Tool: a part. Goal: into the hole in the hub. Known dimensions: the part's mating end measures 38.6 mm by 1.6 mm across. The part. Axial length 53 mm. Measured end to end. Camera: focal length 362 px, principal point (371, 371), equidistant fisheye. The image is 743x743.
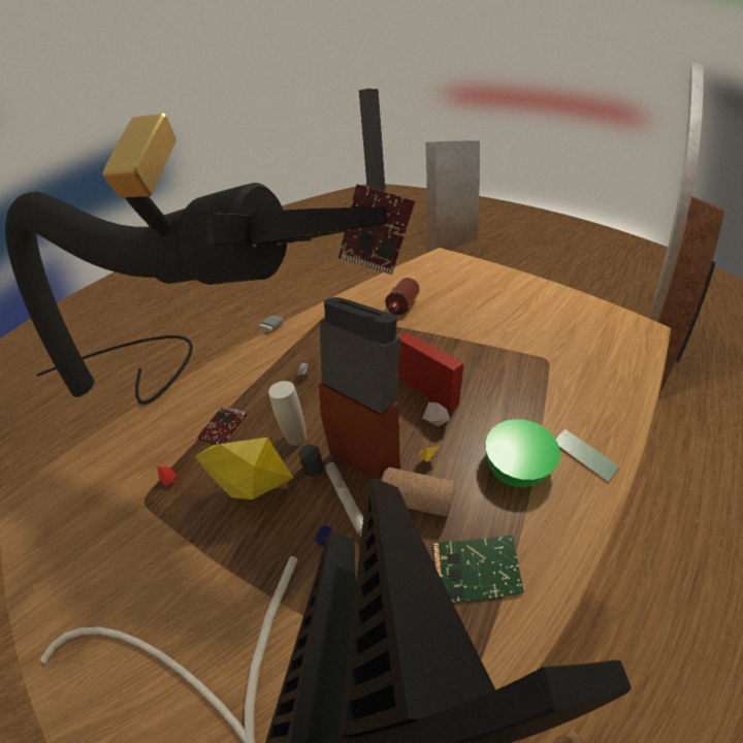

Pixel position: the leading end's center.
(365, 266)
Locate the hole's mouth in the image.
(358, 307)
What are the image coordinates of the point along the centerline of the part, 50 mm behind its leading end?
(384, 196)
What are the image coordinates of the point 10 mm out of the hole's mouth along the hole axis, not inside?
(359, 294)
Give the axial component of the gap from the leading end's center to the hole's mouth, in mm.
29.7 mm
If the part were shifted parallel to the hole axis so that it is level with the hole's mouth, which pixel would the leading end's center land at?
(363, 306)
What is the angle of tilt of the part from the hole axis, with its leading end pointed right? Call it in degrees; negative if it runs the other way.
-12
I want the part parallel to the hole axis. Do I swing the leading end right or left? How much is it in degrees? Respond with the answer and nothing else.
Right, 12°
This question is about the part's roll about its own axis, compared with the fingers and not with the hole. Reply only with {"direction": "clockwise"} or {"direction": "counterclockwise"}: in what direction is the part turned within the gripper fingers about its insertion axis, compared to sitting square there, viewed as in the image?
{"direction": "counterclockwise"}
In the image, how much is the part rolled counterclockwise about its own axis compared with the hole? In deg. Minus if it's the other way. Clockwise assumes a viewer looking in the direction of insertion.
+27
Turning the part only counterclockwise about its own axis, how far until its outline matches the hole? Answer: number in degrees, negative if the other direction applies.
-27
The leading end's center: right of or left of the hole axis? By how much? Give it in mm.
Right, 3.6 mm
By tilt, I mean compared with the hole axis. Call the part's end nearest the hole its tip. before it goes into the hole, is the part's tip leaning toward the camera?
no
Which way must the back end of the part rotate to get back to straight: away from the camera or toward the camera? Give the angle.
Away from the camera, 7°
